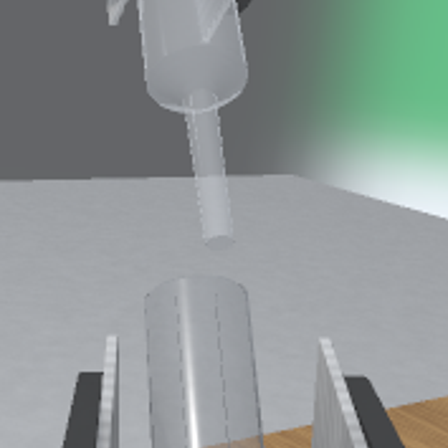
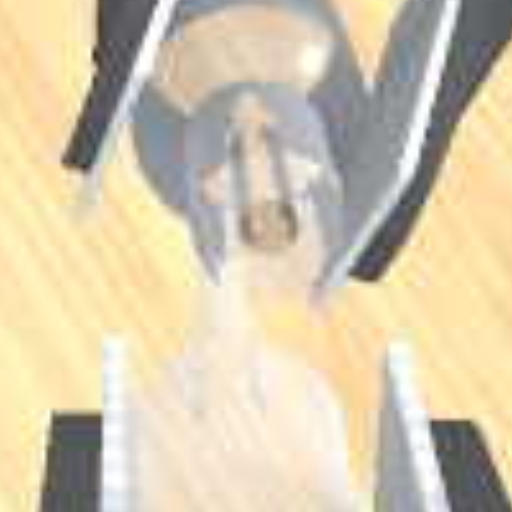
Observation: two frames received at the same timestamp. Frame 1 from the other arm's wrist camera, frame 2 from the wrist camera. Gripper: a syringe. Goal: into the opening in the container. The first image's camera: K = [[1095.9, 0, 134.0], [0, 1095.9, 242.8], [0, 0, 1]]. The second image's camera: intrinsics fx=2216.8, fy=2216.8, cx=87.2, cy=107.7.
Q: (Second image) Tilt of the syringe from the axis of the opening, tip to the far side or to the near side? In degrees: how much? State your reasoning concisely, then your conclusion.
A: Tip at (219, 271)
30 mm back along its center line: (238, 495)
If it were straight, that would be at (235, 455)
The difference has a component of 40.7 px to the far side
At about 17.42 px/mm, that's 40.7 / 17.42 = 2.3 mm
Its rear end leans asin(2.3 / 30) = 4° that way, so its tip points to the near side
Final answer: Near side, 4°

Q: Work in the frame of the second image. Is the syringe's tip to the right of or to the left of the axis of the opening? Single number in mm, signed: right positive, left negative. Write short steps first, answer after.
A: Tip at (219, 271), opening at (268, 227)
Gap along the axis ≈ 7.2 mm
Pushed straight in, it lands at (215, 237)
Its miss has a component of 53.7 px left
Scale that way ≈ 14.48 px/mm
Offset = 53.7 / 14.48 = 3.7 mm
Final answer: -3.7
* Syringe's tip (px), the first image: (219, 243)
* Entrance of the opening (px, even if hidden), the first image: (196, 296)
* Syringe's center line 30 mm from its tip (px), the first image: (191, 38)
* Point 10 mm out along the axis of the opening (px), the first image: (189, 213)
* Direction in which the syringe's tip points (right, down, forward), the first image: [0.07, 0.84, -0.54]
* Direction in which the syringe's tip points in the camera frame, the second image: [0.02, -0.33, 0.94]
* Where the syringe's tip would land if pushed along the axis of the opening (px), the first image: (224, 303)

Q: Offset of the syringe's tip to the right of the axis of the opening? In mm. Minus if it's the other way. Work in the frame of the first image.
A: +3.0

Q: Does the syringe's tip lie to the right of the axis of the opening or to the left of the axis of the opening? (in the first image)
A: Right
